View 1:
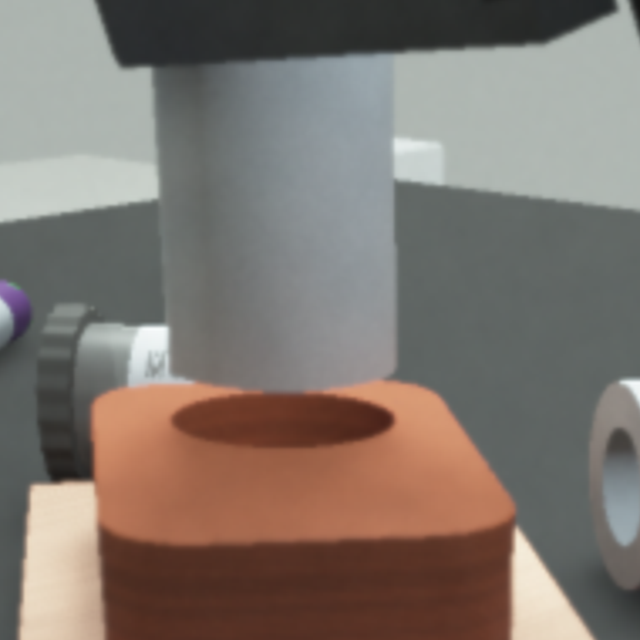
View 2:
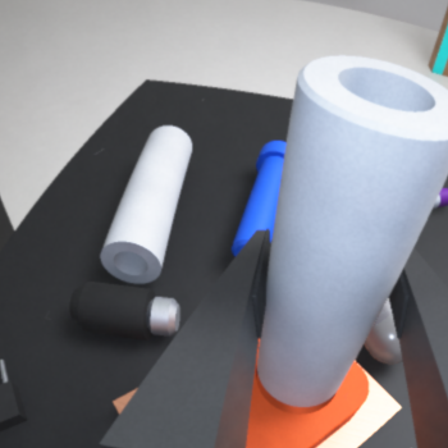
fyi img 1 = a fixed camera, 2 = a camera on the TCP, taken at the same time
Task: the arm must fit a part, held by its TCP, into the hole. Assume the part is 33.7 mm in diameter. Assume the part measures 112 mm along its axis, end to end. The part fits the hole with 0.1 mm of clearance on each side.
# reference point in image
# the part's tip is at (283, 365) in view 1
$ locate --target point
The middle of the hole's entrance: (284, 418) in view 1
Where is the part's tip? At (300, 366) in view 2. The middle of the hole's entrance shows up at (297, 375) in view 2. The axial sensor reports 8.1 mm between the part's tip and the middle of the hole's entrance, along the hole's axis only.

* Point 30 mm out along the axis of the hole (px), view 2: (309, 339)
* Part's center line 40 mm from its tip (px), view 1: (274, 83)
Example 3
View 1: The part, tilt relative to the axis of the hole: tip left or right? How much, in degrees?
0 degrees
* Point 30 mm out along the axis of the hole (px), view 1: (278, 215)
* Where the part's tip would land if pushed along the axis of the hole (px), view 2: (298, 375)
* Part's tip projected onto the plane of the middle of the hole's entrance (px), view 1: (284, 418)
